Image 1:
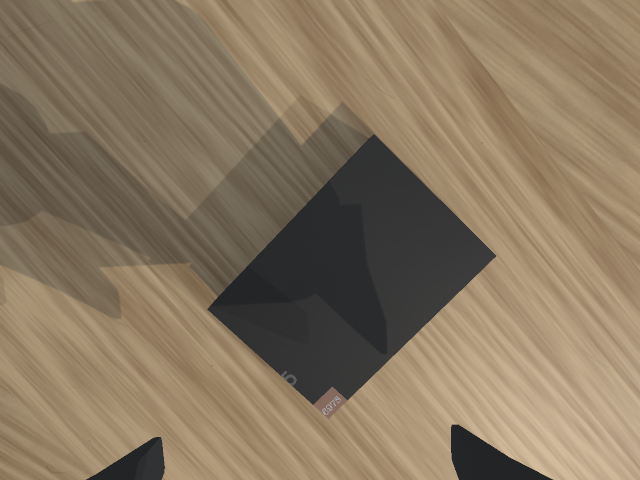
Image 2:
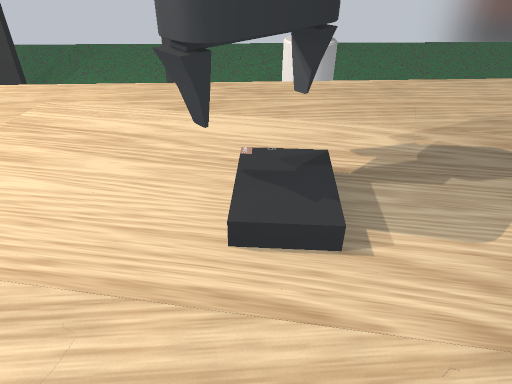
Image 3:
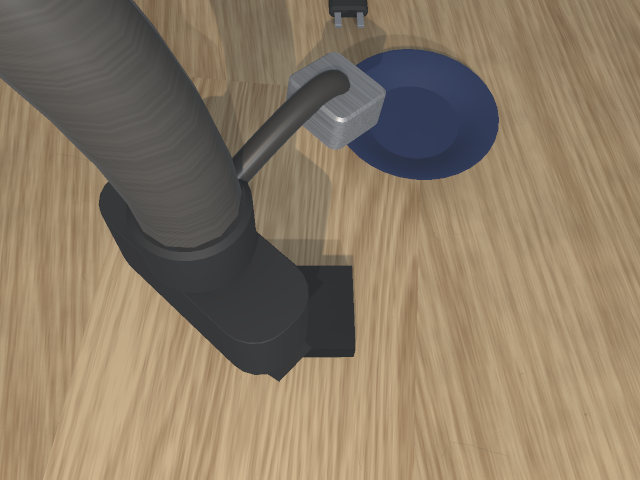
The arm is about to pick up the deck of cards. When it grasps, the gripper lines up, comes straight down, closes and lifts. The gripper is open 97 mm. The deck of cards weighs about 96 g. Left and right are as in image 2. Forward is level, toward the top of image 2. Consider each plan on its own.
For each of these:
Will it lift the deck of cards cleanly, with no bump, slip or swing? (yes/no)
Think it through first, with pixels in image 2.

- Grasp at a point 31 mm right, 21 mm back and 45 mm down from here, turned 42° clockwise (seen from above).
Open fingertips: (232, 175) and (361, 174)
Their height above the table: 7 mm
Way in: clear.
The fingers overlap it by 12 mm from their tips.
Width at the pads: 69 mm
Once gripped, the pads press on it about 10° from head-on.
Weight: about 96 g
Center of mass: (284, 191), 27 mm horizontally from the middle of where it's gripped
The pads can hold that.
Answer: yes

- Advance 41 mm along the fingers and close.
Open fingertips: (206, 178) and (296, 139)
Their height above the table: 11 mm
Way in: clear.
The fingers overlap it by 8 mm from their tips.
They meet a corner or a slope.
That's too steep for friction to hold.
Answer: no

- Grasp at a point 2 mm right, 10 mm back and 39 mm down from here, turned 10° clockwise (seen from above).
Open fingertips: (201, 179) and (307, 145)
Their height above the table: 13 mm
Way in: clear.
The fingers overlap it by 6 mm from their tips.
They meet a corner or a slope.
That's too steep for friction to hold.
Answer: no

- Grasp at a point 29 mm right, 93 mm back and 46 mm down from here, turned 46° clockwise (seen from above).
Open fingertips: (222, 235) and (387, 241)
Their height above the table: 6 mm
Way in: clear.
The fingers overlap it by 13 mm from their tips.
Width at the pads: 67 mm
Once gripped, the pads press on it head-on.
Weight: about 96 g
Center of mass: (284, 191), 45 mm horizontally from the middle of where it's gripped
The pads can hold that.
Answer: yes

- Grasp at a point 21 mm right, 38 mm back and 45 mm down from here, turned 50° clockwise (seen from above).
Open fingertips: (217, 183) and (354, 193)
Their height above the table: 6 mm
Way in: clear.
The fingers overlap it by 13 mm from their tips.
Width at the pads: 67 mm
Once gripped, the pads press on it head-on.
Weight: about 96 g
Center of mass: (284, 191), 10 mm horizontally from the middle of where it's gripped
The pads can hold that.
Answer: yes
